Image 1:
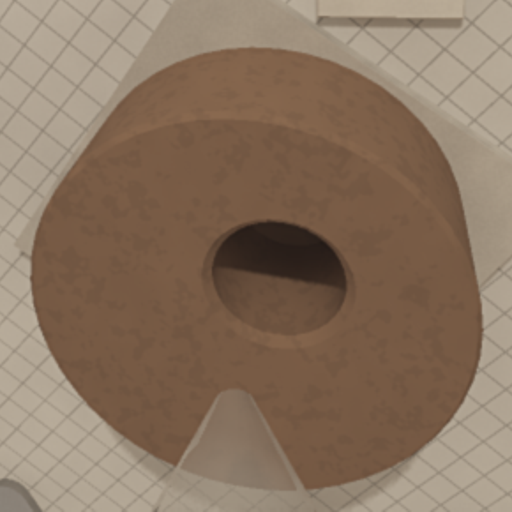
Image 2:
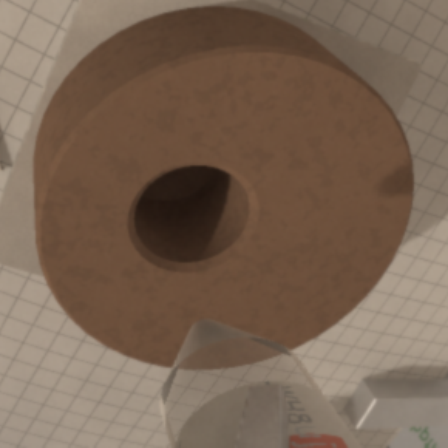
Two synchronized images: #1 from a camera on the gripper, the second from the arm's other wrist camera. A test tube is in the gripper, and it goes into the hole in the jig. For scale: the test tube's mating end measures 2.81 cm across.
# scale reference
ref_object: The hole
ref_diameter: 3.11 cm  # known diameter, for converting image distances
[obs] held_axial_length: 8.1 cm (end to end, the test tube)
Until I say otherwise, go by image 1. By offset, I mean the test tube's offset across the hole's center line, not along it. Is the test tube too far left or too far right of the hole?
left
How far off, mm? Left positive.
4 mm
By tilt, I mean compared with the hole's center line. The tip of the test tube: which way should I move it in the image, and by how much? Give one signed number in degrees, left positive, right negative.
-10°
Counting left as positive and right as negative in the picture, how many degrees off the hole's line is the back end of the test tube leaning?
-10°
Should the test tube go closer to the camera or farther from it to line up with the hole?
Farther
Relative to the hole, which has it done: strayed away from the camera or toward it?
toward
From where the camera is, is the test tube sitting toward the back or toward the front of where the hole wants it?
front
